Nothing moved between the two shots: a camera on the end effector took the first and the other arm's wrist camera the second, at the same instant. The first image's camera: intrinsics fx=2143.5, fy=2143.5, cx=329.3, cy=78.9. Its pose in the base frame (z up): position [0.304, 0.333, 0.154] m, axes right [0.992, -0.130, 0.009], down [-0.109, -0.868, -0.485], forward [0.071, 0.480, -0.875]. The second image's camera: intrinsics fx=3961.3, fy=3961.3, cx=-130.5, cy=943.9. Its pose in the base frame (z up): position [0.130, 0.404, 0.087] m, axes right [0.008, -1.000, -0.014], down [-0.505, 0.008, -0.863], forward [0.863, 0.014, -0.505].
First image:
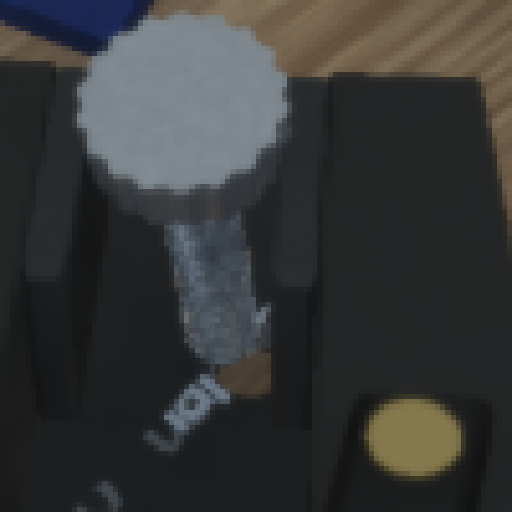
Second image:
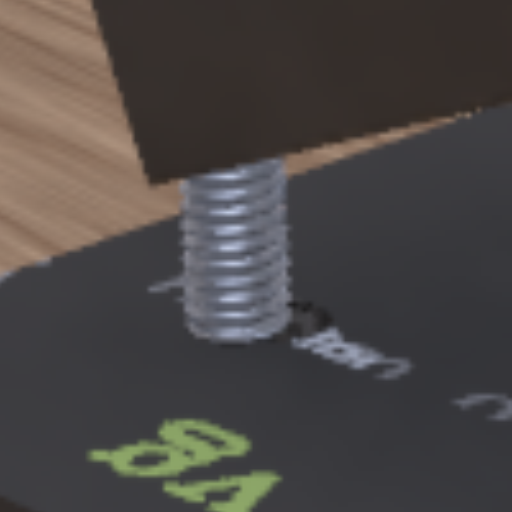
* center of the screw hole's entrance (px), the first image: (251, 358)
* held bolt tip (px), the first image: (223, 334)
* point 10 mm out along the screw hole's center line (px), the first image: (247, 300)
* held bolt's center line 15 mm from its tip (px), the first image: (204, 227)
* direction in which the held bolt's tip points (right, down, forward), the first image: [0.04, 0.54, 0.84]
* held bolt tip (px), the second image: (238, 325)
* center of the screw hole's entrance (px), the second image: (274, 318)
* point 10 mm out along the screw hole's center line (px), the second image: (282, 113)
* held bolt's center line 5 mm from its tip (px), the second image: (234, 225)
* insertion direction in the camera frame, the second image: [0.01, 0.86, 0.50]
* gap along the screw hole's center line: 0 mm
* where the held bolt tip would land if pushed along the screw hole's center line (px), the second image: (237, 331)
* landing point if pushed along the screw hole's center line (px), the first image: (223, 336)
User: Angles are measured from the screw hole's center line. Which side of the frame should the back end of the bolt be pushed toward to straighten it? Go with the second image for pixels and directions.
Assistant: Right
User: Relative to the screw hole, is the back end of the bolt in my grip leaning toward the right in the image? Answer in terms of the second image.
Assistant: No
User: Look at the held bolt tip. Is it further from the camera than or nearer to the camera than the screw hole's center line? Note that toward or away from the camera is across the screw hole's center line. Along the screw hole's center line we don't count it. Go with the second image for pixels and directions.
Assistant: nearer
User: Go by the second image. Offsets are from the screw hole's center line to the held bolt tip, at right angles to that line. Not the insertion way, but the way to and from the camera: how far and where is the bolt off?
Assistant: 2 mm too close to the camera
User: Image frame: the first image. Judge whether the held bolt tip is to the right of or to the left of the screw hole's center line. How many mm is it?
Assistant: left, 2 mm
